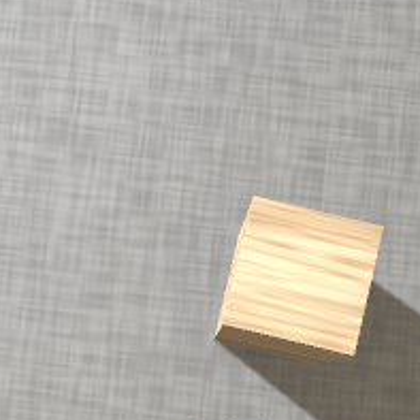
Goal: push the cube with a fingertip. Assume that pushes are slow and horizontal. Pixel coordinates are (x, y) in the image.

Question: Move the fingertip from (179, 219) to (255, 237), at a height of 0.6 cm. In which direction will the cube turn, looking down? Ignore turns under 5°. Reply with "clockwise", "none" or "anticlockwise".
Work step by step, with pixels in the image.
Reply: In the image, it goes mostly right.
The center of mass is at (290, 288). Projected to the push's height, it's at (281, 297).
The push's line passes above the center of mass.
Pushing right, above the center of mass, turns it clockwise.
Answer: clockwise
